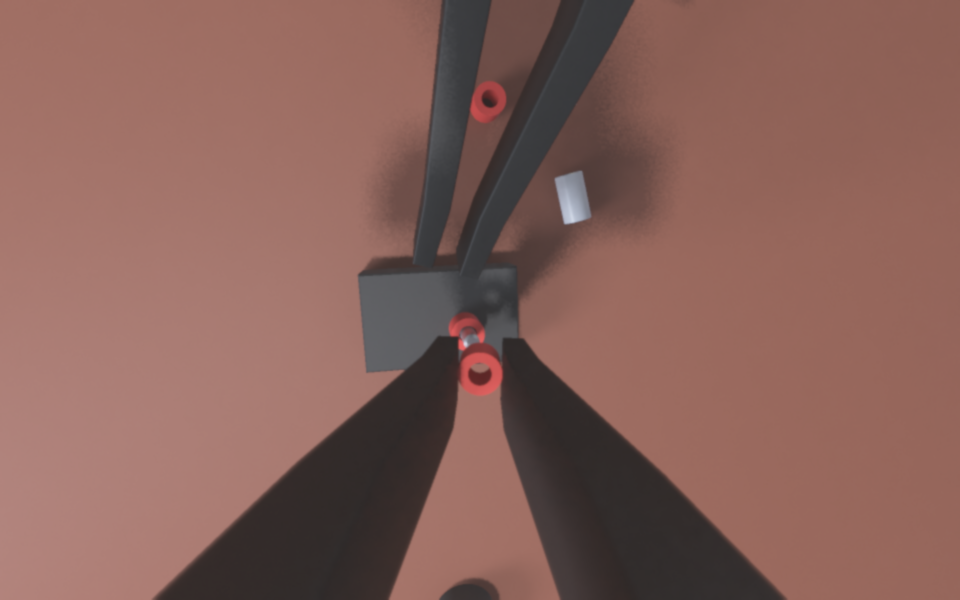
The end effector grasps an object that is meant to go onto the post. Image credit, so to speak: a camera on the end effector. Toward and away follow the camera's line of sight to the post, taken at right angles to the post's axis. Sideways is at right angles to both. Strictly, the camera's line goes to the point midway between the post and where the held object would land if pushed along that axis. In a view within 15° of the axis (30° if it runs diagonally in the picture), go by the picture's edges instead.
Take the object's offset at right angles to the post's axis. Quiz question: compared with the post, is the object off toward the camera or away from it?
Away from it

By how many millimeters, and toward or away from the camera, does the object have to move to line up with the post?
1 mm toward the camera.

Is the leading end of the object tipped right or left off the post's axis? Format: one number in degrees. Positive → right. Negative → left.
8

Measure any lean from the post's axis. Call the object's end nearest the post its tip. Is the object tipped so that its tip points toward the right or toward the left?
Its tip points toward the right.

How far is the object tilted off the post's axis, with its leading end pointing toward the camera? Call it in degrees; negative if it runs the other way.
-4

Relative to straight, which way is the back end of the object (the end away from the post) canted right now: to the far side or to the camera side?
Camera side
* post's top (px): (472, 342)
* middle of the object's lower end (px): (480, 361)
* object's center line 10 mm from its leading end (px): (479, 371)
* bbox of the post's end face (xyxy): [466, 337, 477, 348]
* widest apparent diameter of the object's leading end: 41 px
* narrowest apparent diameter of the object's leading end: 39 px
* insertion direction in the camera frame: [-0.13, -0.17, 0.98]
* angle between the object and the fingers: 0 degrees
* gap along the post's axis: 20 mm
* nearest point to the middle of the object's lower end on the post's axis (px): (479, 358)
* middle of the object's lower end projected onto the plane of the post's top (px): (472, 346)
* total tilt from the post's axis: 9 degrees
